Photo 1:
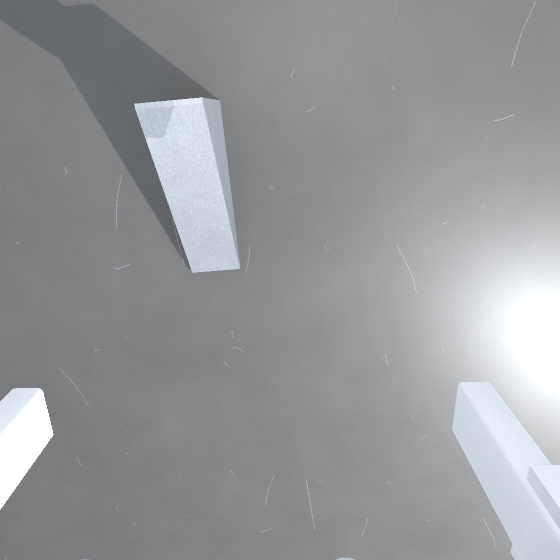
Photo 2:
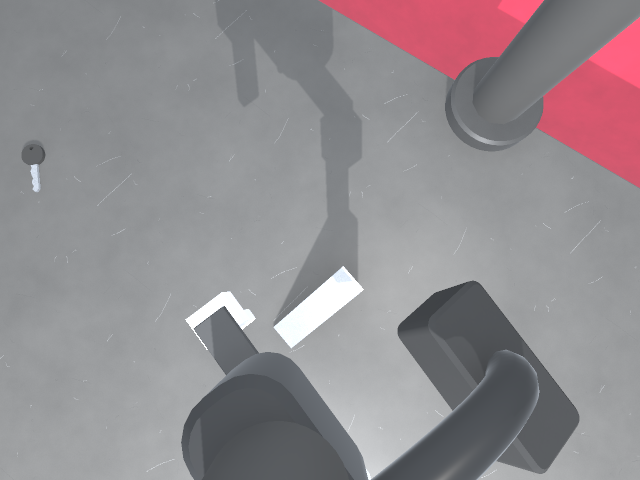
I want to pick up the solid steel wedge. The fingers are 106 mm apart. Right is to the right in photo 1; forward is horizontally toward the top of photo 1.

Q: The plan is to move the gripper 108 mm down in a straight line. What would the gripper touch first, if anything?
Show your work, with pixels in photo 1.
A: Path of the gripper's tip: [250, 407] to [265, 270]
Height above the table: 131 mm to 23 mm
Nothing is in the way.
Answer: Nothing
